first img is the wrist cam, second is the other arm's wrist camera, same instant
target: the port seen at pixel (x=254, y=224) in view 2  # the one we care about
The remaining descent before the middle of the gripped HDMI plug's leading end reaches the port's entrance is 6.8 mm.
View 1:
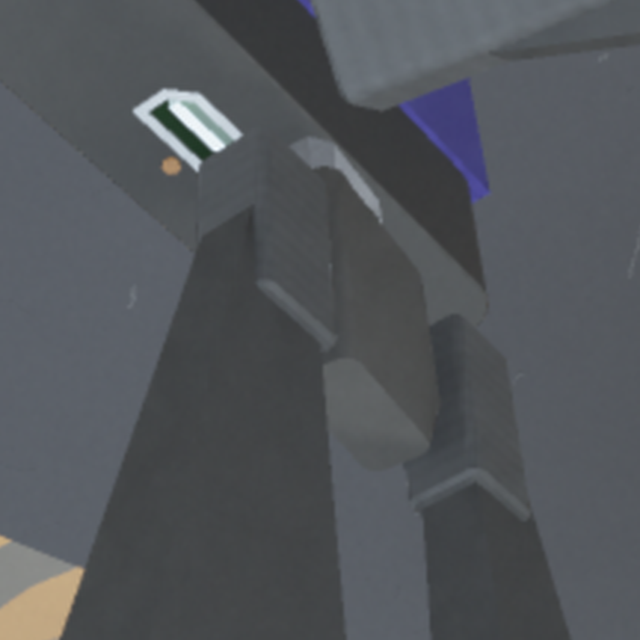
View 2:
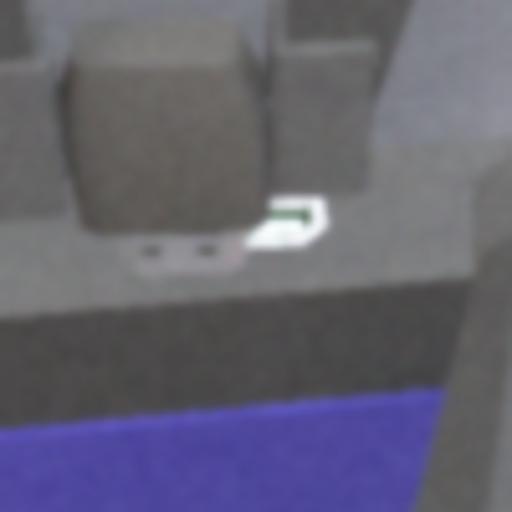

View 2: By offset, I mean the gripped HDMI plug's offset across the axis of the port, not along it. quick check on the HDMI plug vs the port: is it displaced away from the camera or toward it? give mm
toward the camera, 11.1 mm

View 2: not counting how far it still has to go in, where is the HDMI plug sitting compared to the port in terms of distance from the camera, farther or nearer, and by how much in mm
nearer, 11.1 mm

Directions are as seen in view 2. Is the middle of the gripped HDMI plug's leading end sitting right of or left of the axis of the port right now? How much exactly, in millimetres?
Left, 8.3 mm

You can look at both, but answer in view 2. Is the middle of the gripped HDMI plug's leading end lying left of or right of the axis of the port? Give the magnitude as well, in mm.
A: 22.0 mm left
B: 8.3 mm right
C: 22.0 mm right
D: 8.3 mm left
D

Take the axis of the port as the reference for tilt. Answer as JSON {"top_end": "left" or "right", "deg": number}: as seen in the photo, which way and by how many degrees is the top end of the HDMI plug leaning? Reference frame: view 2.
{"top_end": "left", "deg": 2}

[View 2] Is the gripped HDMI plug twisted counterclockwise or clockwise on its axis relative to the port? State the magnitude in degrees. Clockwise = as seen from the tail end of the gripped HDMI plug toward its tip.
Clockwise, 7°
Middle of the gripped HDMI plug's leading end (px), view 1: (337, 179)
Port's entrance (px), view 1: (207, 141)
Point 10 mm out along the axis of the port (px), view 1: (205, 200)
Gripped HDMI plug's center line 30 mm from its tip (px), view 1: (359, 394)
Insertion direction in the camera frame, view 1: [0.00, -0.63, 0.78]
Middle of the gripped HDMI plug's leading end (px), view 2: (184, 261)
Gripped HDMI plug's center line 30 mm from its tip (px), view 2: (158, 62)
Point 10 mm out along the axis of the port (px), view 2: (253, 166)
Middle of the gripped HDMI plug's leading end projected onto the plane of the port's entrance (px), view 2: (186, 300)
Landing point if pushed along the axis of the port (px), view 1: (334, 139)
